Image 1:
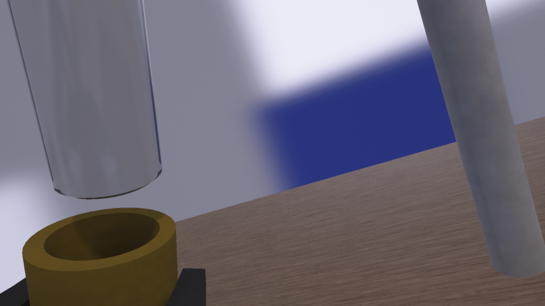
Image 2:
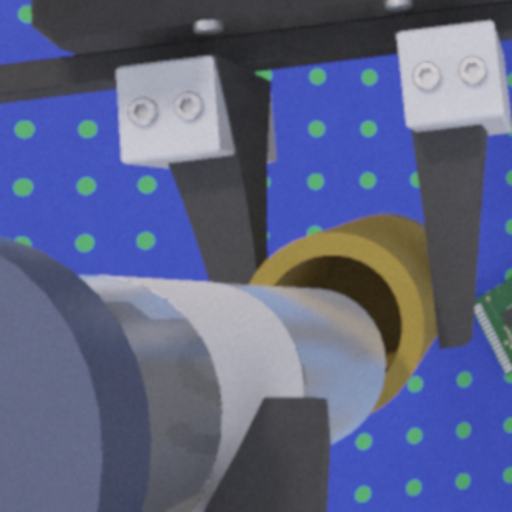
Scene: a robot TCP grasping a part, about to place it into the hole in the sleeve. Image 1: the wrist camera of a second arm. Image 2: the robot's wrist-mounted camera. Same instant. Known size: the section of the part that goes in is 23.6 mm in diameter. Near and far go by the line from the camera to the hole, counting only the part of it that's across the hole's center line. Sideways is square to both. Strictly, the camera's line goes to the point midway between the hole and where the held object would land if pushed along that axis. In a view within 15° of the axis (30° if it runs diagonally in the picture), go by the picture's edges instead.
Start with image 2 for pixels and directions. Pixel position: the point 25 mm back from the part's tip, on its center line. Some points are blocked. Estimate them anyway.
(265, 378)

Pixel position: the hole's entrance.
(330, 327)

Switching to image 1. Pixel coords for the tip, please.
(111, 177)

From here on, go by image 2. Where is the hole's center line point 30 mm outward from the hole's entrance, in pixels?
(282, 365)

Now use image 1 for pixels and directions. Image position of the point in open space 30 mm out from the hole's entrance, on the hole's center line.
(93, 105)

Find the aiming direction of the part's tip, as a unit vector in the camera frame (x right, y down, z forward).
[-0.01, 0.93, 0.37]

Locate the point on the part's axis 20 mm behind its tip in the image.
(96, 93)

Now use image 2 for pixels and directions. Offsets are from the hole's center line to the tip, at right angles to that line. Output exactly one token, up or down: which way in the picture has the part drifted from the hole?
down

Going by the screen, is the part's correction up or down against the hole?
The correction is up on the screen.

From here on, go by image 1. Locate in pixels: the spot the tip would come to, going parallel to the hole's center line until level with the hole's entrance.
(115, 226)

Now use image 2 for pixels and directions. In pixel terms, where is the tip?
(311, 366)

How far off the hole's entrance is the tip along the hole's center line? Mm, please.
12.6 mm

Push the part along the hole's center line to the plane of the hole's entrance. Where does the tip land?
(329, 350)

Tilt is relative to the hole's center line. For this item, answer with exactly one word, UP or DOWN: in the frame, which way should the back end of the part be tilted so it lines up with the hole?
DOWN

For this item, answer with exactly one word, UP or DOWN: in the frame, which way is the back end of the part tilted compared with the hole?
UP

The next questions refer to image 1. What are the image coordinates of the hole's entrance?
(105, 233)

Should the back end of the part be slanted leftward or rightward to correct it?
It should be slanted rightward.
